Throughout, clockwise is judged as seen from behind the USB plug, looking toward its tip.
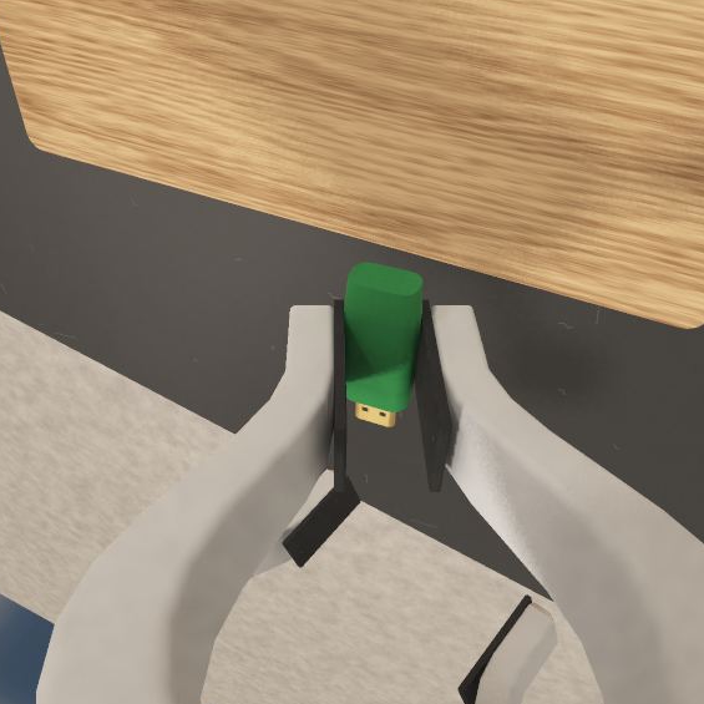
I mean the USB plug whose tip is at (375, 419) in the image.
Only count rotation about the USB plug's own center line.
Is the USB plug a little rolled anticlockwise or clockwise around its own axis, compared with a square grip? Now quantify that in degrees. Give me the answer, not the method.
clockwise, 22°
